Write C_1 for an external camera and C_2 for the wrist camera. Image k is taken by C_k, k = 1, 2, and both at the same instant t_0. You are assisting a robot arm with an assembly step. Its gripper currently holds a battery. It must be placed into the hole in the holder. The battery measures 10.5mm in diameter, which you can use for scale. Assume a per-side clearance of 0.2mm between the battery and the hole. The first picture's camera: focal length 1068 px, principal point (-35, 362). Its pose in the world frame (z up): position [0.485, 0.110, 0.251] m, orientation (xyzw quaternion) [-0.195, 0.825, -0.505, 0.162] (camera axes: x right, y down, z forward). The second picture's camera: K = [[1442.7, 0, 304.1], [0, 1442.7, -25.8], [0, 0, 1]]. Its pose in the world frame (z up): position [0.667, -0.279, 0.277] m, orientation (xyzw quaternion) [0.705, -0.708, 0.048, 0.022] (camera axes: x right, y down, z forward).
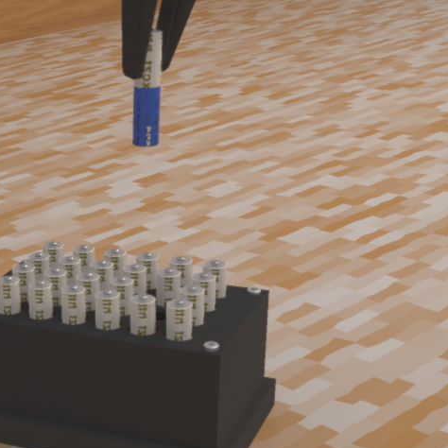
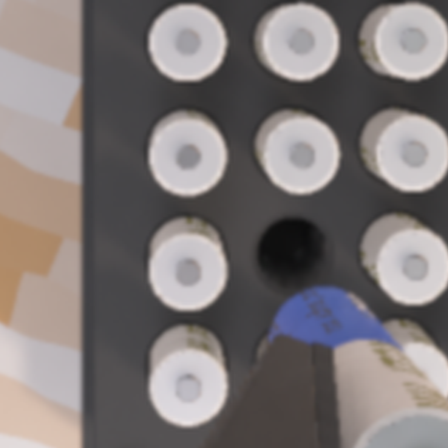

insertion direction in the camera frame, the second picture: [-0.10, 0.04, 0.99]
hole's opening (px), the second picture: (293, 253)
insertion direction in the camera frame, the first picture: [0.07, 0.90, 0.44]
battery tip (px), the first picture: (145, 144)
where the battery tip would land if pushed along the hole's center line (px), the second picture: (266, 230)
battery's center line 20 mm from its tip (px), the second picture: (358, 394)
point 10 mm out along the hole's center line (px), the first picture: (156, 293)
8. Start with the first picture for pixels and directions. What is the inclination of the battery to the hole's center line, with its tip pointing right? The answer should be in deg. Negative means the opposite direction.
-1
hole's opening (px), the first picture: (155, 314)
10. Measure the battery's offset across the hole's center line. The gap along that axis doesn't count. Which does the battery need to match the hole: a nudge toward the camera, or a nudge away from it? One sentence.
It needs a nudge away from the camera.
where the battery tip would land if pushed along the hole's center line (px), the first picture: (145, 317)
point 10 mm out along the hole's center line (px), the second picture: (299, 264)
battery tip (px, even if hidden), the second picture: (322, 340)
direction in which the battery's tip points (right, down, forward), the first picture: [0.04, 0.91, 0.41]
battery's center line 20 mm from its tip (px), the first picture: (146, 94)
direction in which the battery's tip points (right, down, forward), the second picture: [-0.14, 0.03, 0.99]
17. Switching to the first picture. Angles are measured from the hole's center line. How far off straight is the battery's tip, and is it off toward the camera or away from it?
2°, toward the camera
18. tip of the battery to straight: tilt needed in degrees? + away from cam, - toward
+2°
